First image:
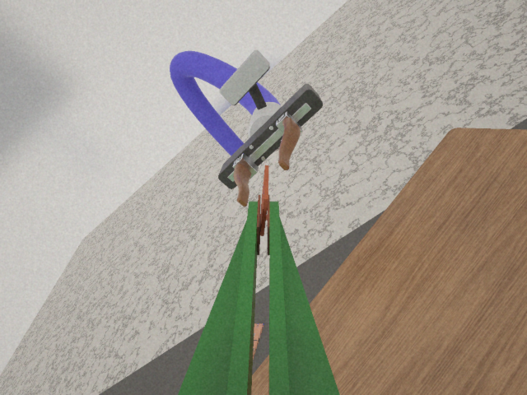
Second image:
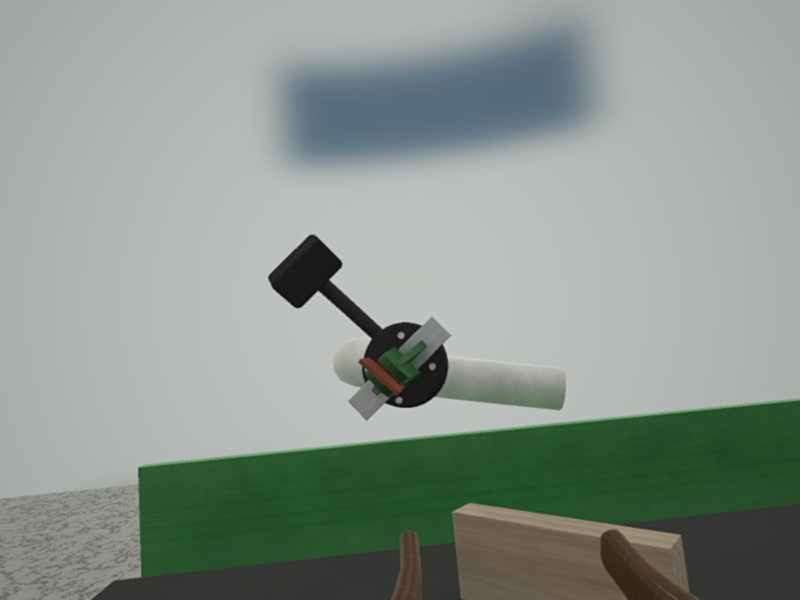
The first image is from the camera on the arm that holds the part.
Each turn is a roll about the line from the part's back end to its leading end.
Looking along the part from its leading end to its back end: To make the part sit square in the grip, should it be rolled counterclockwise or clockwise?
clockwise

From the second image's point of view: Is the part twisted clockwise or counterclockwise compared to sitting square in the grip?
counterclockwise

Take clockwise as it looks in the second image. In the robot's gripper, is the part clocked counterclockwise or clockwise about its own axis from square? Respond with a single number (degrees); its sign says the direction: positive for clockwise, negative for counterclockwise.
-5

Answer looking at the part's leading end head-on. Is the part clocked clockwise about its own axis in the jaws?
no
